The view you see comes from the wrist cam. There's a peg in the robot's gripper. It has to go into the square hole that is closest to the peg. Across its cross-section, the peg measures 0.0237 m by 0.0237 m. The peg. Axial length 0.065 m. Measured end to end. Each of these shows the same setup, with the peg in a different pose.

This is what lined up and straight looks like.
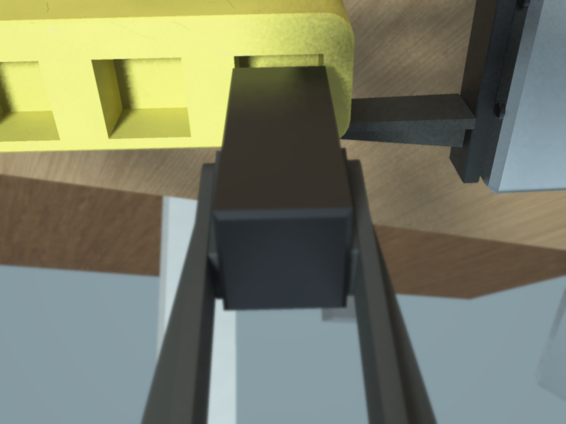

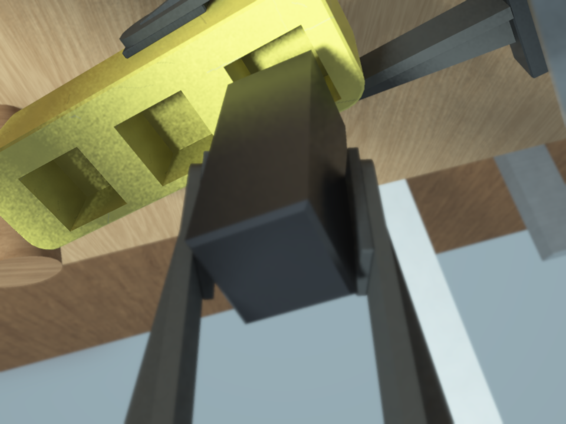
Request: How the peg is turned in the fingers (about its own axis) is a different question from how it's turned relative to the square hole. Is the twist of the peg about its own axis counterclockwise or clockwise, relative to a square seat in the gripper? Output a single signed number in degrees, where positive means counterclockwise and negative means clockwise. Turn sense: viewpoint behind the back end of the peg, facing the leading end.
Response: 24
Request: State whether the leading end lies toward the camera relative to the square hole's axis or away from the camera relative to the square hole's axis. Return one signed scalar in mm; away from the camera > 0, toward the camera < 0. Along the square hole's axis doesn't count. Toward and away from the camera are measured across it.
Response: 2
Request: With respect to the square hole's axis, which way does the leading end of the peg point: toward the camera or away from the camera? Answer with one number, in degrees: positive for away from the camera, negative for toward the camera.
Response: -1
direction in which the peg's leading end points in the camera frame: [0.05, -0.61, 0.79]
